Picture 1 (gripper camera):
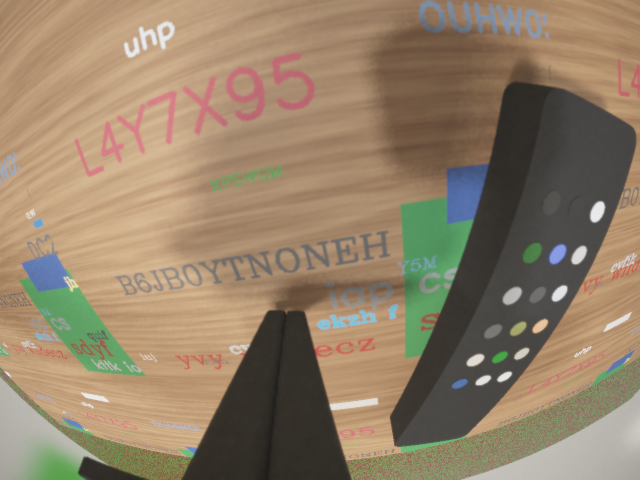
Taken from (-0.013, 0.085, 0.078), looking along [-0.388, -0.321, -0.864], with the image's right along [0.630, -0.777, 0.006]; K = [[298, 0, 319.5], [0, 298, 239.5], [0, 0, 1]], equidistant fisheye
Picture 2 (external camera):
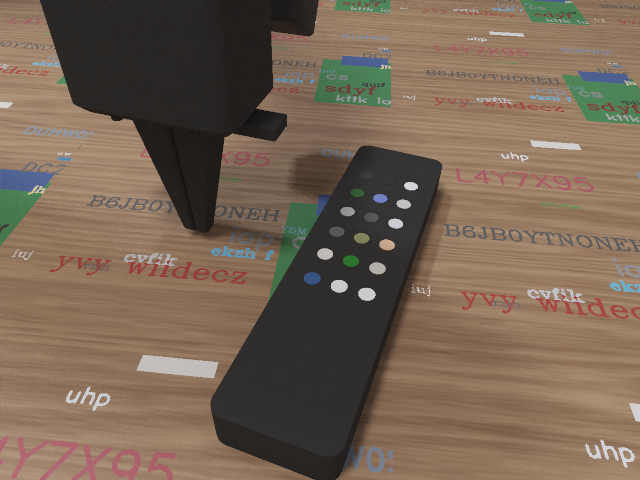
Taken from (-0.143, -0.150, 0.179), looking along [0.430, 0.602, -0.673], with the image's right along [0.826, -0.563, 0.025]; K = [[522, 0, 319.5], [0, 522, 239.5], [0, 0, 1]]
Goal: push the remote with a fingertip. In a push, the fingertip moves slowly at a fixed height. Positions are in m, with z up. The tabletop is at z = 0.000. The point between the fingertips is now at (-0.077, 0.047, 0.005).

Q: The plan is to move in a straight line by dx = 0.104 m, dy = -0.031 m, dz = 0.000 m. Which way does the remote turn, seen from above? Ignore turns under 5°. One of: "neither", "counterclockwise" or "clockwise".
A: clockwise

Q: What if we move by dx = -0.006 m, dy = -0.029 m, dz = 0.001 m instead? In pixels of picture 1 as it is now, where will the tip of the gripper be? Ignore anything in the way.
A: (337, 358)

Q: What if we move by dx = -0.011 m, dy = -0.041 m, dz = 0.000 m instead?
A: (350, 372)
